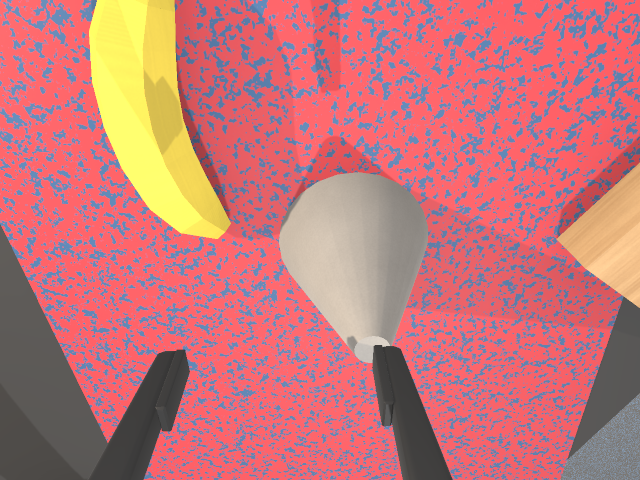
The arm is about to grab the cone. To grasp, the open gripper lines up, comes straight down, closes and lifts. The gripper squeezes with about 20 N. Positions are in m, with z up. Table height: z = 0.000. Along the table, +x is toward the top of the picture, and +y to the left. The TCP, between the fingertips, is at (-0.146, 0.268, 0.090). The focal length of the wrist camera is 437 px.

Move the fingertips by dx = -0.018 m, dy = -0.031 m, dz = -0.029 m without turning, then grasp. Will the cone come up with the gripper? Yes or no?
Yes

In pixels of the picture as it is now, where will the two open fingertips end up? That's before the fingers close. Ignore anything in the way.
(301, 335) and (445, 332)

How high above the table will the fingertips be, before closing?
0.061 m

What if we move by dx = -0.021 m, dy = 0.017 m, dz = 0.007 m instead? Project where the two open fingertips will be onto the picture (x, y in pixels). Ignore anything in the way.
(133, 432) and (312, 427)

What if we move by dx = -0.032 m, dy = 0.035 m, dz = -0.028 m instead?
(124, 368) and (264, 365)

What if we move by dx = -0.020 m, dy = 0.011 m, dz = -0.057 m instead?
(202, 294) and (327, 291)
